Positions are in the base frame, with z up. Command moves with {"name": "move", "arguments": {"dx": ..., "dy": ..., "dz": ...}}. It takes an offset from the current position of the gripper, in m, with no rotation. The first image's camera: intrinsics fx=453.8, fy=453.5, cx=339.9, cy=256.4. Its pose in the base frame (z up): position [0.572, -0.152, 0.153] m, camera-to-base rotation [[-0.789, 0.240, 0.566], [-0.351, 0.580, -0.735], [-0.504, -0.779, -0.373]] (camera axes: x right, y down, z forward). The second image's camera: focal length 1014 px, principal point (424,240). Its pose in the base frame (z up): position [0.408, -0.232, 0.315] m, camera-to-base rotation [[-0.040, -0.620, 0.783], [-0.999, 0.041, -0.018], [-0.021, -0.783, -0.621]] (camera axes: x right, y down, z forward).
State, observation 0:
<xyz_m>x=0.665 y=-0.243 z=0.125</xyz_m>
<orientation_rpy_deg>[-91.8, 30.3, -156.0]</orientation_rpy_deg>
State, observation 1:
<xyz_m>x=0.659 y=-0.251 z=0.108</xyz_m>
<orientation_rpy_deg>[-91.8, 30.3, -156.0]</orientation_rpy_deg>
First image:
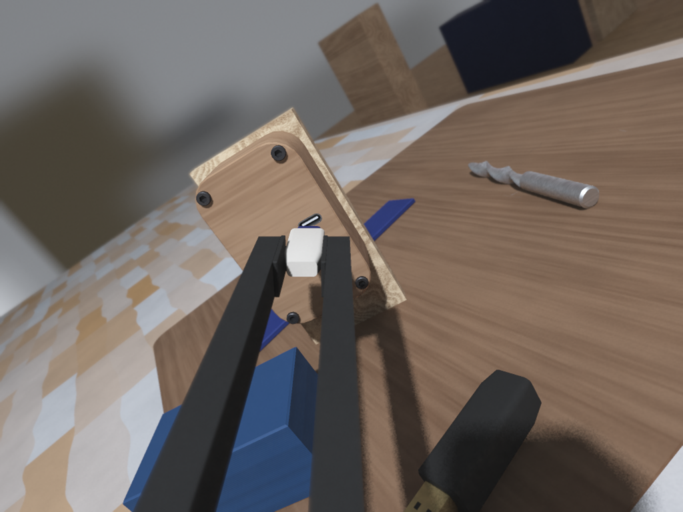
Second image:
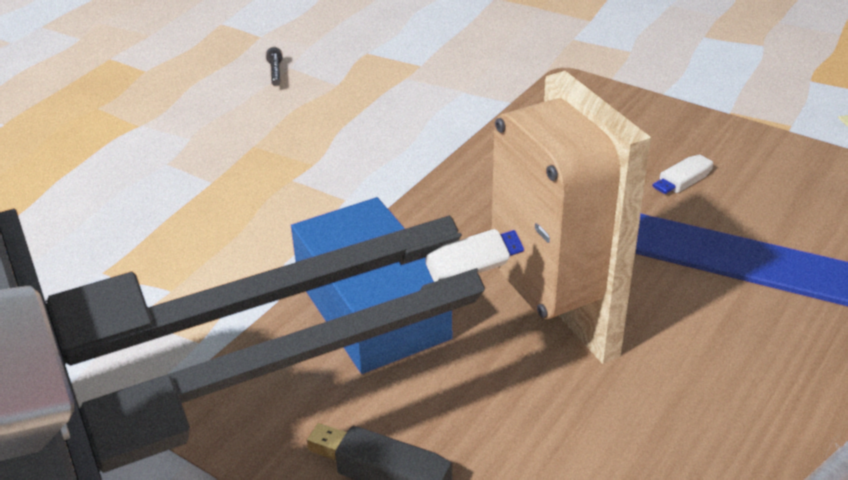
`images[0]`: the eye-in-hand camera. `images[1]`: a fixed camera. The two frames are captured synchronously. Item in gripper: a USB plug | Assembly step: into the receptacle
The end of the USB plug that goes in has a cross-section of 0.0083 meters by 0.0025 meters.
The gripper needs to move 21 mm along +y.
{"name": "move", "arguments": {"dx": 0.000, "dy": 0.021, "dz": 0.000}}
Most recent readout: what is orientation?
[-91.8, 30.3, -156.0]
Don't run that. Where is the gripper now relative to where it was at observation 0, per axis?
x=-0.006 y=-0.008 z=-0.017
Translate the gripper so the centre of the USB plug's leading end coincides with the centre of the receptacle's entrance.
{"name": "move", "arguments": {"dx": 0.004, "dy": -0.008, "dz": -0.001}}
